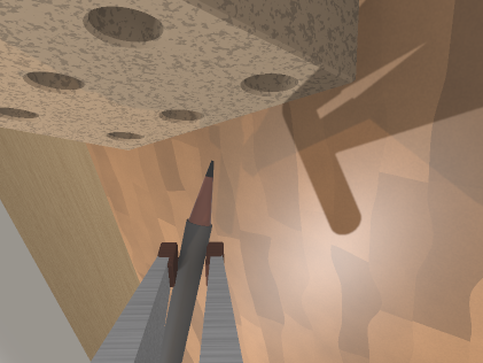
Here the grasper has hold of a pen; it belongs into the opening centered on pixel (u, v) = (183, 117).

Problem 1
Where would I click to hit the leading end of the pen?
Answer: (212, 160)

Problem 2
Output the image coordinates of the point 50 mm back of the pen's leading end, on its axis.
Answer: (186, 283)

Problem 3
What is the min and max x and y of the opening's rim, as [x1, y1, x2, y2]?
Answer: [161, 110, 204, 123]

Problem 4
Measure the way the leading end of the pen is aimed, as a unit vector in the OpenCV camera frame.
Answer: [0.23, -0.93, -0.29]

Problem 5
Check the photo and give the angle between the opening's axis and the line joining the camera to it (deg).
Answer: 74 deg

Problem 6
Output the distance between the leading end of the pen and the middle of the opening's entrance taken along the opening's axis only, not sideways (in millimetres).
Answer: 11.4 mm

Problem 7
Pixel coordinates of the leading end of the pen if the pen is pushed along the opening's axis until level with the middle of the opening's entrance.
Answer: (213, 129)

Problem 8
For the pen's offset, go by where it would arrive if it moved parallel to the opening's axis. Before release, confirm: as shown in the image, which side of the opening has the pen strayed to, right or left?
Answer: Right

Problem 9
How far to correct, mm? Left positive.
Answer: 10.7 mm

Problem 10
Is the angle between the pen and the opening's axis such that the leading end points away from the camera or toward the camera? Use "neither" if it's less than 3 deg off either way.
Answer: toward

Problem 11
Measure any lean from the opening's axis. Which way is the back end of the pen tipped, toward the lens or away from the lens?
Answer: Away from the lens

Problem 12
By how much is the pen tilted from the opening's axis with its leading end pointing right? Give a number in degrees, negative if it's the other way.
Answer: 10

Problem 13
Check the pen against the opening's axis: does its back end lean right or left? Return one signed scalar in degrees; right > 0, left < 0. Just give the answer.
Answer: -10

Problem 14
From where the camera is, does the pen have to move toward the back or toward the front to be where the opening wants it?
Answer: front

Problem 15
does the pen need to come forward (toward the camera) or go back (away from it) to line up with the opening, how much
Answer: forward, 13.3 mm
